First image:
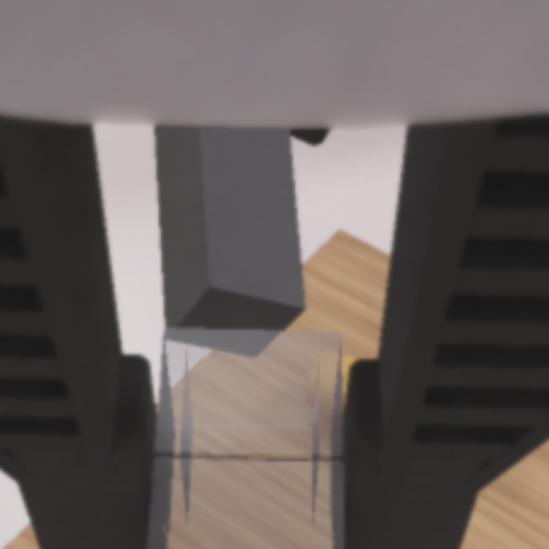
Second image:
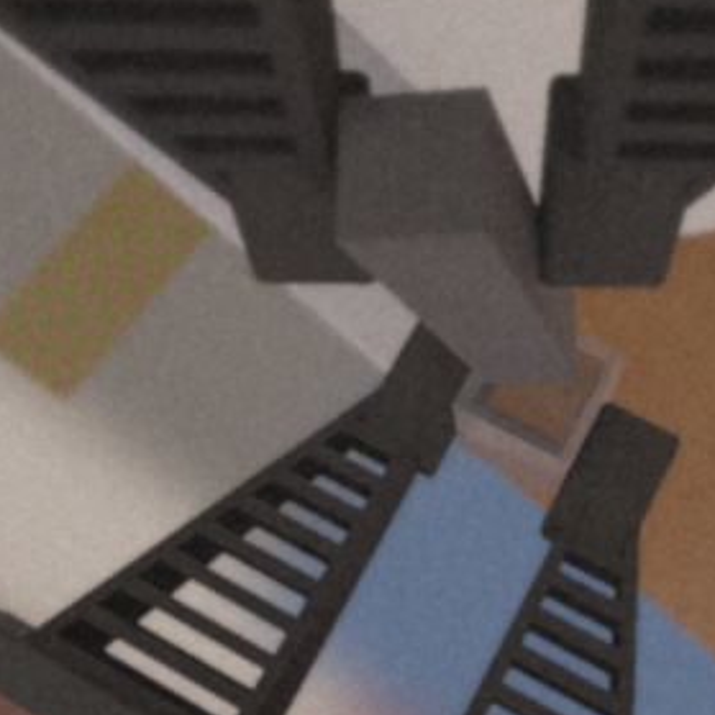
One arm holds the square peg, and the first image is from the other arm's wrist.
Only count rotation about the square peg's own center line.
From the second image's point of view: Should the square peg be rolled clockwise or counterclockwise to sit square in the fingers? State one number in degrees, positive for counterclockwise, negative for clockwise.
-1
